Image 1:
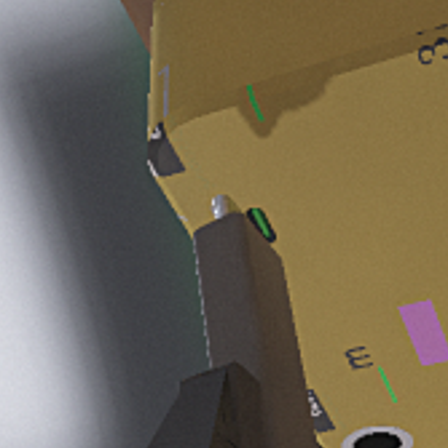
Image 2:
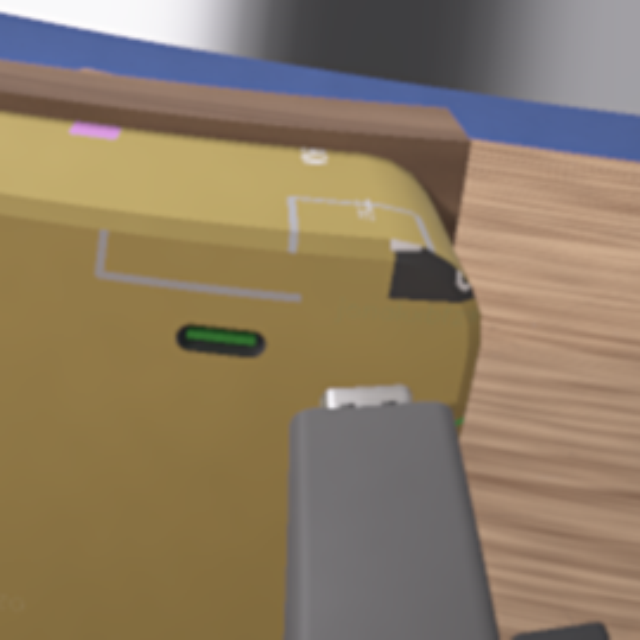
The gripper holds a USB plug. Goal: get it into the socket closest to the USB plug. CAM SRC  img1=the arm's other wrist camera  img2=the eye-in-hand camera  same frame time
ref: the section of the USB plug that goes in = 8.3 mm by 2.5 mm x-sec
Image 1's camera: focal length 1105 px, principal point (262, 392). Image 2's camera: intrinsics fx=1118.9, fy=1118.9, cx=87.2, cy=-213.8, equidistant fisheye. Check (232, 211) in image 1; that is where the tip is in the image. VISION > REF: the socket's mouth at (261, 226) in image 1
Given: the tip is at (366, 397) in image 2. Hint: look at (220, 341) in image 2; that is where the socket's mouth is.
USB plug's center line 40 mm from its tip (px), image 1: (269, 438)
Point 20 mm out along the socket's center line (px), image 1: (265, 325)
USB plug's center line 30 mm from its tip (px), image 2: (386, 623)
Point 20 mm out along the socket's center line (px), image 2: (210, 439)
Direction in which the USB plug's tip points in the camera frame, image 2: [0.17, -0.04, 0.99]
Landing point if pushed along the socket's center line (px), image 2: (358, 356)
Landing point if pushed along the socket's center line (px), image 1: (231, 167)
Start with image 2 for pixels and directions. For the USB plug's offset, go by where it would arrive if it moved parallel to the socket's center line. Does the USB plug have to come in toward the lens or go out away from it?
in
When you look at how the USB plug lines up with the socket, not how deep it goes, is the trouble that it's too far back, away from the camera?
Yes
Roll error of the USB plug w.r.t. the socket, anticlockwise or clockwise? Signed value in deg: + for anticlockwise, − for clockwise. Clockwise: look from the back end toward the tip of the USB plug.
9
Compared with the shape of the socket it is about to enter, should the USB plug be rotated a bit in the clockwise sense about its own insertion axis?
Yes
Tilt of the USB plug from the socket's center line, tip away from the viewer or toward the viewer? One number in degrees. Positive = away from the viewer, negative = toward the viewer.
-6
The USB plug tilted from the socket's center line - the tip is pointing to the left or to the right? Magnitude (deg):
Right, 1°
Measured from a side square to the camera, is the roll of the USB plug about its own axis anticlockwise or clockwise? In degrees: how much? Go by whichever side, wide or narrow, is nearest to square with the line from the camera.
Clockwise, 6°
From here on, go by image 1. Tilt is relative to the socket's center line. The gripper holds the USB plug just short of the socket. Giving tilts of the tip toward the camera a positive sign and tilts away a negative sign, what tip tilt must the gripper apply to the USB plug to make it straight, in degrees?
+2°
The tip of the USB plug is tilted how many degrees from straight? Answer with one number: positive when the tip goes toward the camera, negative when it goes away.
-2°
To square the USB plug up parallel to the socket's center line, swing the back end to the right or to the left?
Left
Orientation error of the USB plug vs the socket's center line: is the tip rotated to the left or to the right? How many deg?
Left, 6°
